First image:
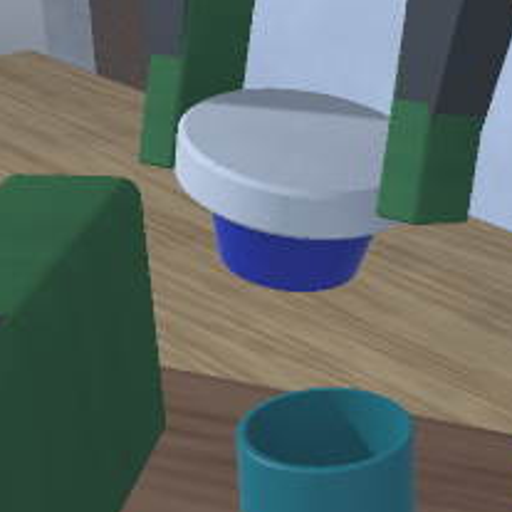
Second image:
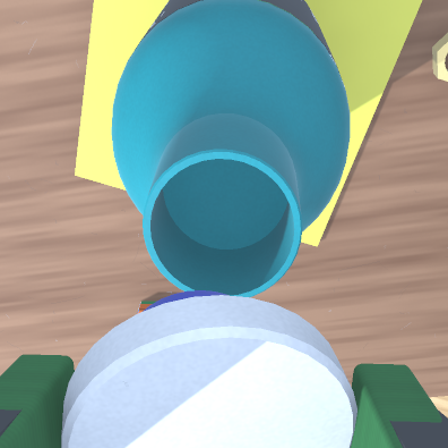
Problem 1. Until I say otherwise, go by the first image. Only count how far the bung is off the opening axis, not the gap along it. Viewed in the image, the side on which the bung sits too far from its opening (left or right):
Left

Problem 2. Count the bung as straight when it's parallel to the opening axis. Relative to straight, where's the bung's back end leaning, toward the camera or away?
It's leaning toward the camera.

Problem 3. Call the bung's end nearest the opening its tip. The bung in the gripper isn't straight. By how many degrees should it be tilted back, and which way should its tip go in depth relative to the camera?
7°, tip toward the camera

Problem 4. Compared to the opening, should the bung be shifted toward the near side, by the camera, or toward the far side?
Toward the far side, 2.1 mm.

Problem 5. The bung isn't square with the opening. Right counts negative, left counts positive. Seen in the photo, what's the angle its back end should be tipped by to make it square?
8°

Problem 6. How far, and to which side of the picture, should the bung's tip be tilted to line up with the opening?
8° to the right
